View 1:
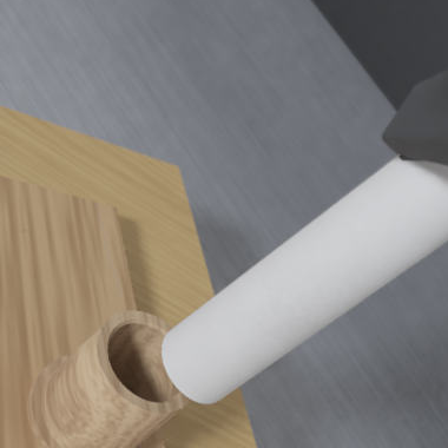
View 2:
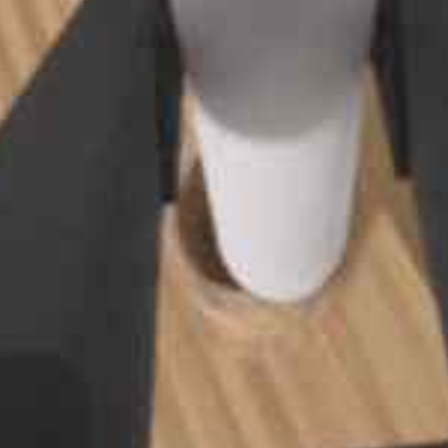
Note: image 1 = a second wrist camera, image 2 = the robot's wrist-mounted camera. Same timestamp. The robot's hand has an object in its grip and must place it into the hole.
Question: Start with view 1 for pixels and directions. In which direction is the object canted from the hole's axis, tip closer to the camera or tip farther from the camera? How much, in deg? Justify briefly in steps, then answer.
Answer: If it were straight, the object would be seen about 50° from end-on
It's seen about 52° from end-on
Its rear end leans 52 - 50 = 2° farther from the camera, so its tip points closer to the camera
So: Closer, 2°

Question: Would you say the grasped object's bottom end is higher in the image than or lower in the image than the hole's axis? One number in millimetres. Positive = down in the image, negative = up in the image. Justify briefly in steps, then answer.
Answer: Tip at (196, 364), hole at (149, 359)
Gap along the axis ≈ 9.4 mm
Pushed straight in, it lands at (169, 387)
Its miss has a component of 33.7 px down in the image
Scale that way ≈ 4.66 px/mm
Offset = 33.7 / 4.66 = 7.2 mm
So: 7.2

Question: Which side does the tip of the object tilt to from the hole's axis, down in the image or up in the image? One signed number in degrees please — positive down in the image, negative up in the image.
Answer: -4
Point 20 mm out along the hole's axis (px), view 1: (206, 307)
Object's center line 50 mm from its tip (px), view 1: (375, 232)
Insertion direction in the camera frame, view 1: [-0.70, 0.63, 0.35]
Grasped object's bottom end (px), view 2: (282, 217)
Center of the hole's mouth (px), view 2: (244, 204)
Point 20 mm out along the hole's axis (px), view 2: (228, 166)
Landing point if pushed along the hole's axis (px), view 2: (288, 233)

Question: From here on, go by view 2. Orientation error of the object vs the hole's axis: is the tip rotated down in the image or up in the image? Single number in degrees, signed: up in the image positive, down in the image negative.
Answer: 0
